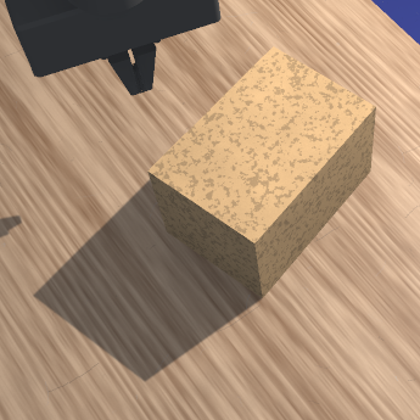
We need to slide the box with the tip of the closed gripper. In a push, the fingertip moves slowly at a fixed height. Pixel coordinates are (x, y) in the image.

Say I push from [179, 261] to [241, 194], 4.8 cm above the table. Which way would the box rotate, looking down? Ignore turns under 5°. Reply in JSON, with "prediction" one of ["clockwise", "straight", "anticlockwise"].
{"prediction": "straight"}
